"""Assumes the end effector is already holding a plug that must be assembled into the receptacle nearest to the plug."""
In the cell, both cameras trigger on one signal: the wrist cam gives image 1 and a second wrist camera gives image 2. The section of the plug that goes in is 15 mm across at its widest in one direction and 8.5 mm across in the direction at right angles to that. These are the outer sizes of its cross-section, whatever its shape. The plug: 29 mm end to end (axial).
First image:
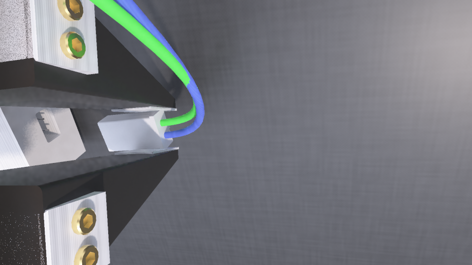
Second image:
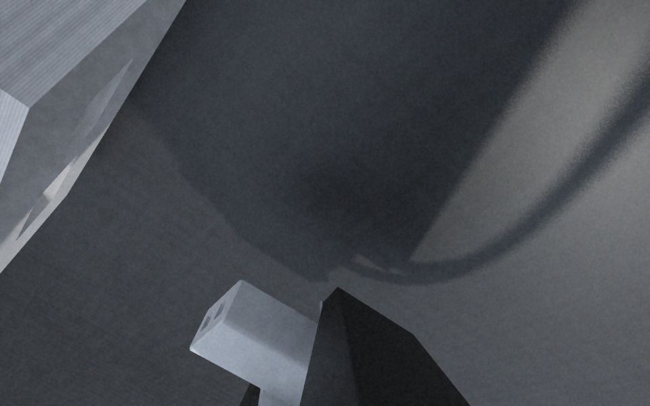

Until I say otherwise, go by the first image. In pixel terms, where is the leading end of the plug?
(108, 133)
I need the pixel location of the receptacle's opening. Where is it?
(48, 124)
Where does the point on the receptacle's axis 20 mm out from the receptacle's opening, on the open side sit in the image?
(84, 125)
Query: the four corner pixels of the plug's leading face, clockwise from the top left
(96, 122), (107, 114), (119, 143), (108, 152)
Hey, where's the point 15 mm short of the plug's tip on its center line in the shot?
(136, 131)
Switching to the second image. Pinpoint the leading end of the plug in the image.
(214, 314)
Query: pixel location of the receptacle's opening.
(46, 198)
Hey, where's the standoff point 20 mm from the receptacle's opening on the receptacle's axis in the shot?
(167, 275)
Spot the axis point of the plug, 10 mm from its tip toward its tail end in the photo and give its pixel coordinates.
(265, 343)
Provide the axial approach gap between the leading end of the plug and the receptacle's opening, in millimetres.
30.6
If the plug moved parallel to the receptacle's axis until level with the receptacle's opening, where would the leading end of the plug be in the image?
(42, 207)
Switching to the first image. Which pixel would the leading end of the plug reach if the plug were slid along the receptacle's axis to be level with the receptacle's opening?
(53, 132)
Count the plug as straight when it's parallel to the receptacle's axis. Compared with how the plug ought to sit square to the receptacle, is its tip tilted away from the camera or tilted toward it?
Away from the camera
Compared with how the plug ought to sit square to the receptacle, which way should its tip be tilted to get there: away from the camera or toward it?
Toward it
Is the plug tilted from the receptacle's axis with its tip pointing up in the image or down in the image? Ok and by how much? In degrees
5.1 deg down
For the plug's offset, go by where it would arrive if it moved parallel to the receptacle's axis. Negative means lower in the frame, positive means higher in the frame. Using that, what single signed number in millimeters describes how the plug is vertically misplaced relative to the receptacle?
-3.5 mm
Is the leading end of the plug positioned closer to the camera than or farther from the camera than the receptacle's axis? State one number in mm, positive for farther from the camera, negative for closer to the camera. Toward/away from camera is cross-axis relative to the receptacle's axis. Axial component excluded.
2.8
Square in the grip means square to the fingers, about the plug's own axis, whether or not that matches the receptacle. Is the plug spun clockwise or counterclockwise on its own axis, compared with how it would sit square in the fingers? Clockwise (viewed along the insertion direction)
Counterclockwise
